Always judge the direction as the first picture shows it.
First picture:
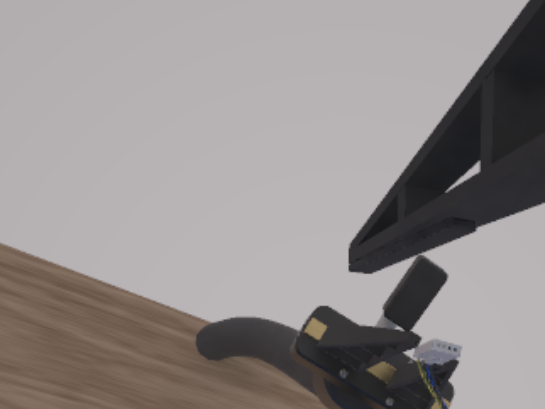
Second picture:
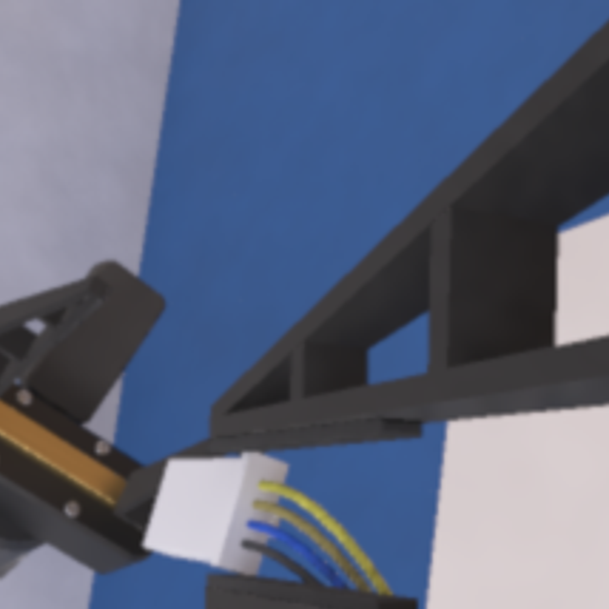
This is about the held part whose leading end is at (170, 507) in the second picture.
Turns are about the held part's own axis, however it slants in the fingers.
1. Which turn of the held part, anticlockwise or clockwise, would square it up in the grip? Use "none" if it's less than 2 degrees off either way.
Clockwise

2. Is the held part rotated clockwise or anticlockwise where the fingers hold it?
Anticlockwise

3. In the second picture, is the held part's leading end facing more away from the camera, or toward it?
Away
